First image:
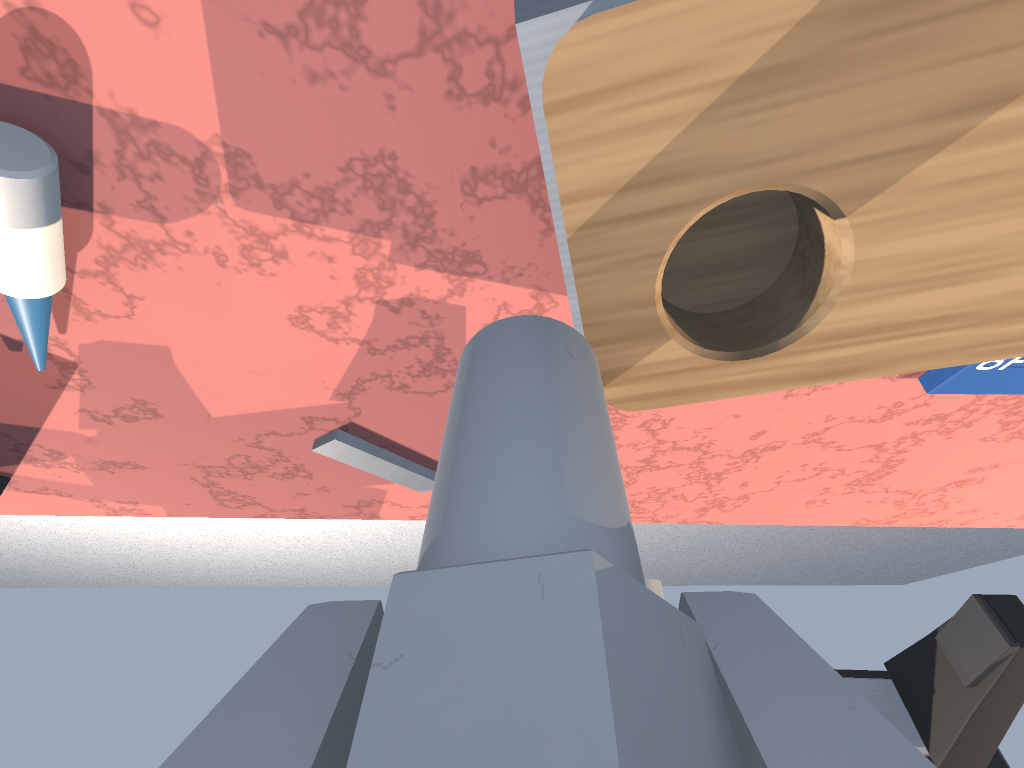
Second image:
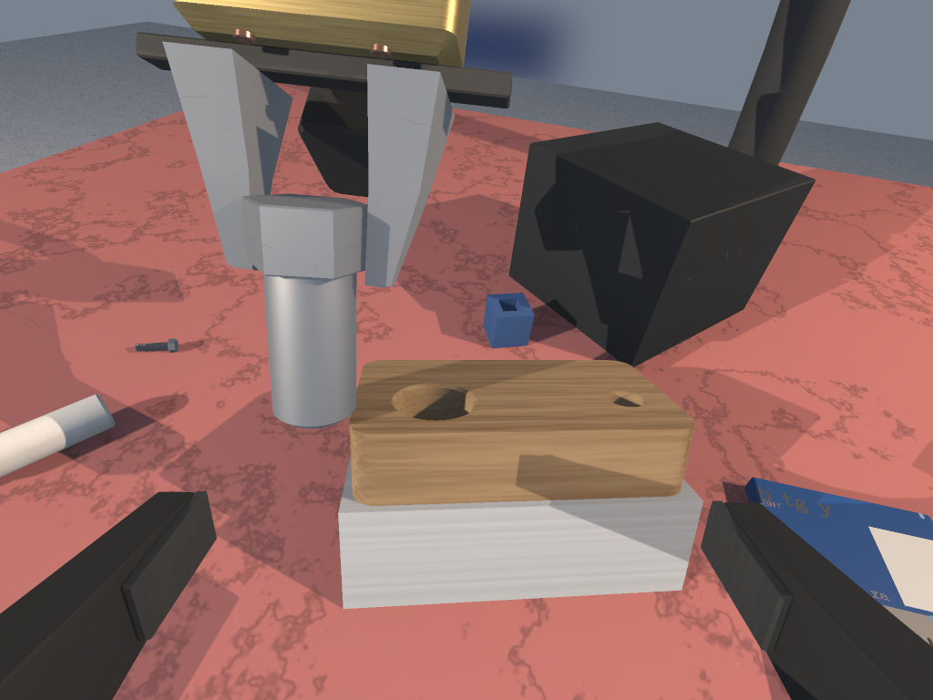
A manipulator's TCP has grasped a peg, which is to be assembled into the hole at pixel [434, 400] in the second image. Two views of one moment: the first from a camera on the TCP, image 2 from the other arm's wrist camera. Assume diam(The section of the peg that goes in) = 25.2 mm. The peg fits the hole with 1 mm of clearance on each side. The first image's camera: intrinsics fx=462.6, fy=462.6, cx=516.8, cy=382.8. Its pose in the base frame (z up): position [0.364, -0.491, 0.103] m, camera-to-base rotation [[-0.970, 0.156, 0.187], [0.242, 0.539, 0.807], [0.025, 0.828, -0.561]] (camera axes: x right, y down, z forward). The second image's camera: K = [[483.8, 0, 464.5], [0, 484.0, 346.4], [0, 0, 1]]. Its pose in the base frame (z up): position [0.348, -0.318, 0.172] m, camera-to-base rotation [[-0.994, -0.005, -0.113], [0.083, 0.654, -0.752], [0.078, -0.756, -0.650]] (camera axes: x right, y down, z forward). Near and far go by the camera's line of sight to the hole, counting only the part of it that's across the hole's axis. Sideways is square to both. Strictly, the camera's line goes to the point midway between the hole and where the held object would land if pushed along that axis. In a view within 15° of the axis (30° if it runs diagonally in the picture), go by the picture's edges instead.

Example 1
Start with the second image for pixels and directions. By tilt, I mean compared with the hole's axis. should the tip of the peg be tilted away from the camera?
no
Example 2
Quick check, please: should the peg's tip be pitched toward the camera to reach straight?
Yes
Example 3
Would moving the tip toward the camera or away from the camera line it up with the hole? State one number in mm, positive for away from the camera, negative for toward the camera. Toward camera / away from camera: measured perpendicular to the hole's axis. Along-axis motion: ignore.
+6.2
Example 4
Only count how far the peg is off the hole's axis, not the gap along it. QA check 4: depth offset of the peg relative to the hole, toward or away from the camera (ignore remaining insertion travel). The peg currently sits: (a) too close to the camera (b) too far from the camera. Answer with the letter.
a
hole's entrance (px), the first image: [750, 282]
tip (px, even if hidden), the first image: [527, 370]
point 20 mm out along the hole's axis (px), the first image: [807, 346]
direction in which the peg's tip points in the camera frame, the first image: [0.02, -0.61, 0.79]
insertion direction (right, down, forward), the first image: [0.07, -0.57, 0.82]
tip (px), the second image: [315, 410]
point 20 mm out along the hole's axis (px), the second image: [436, 345]
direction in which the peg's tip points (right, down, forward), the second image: [-0.09, 0.92, 0.37]
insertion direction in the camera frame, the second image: [-0.04, 0.94, 0.33]
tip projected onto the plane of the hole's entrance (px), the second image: [315, 413]
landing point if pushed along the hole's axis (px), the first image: [528, 367]
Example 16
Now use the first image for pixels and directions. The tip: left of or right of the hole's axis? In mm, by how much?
39.1 mm left
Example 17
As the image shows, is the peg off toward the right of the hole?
No
